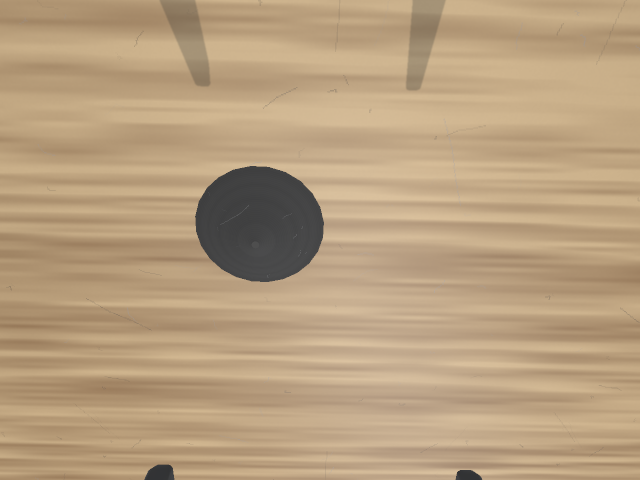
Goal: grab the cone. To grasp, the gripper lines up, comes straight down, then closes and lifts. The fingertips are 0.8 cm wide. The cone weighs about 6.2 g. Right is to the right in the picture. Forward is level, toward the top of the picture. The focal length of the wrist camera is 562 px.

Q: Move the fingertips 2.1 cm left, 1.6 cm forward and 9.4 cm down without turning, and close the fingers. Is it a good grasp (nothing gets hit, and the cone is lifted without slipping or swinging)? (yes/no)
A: no

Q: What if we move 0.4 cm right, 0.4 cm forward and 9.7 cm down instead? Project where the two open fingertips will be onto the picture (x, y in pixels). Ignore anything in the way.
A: (255, 226) and (408, 229)

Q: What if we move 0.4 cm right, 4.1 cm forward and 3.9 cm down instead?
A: (213, 185) and (457, 189)
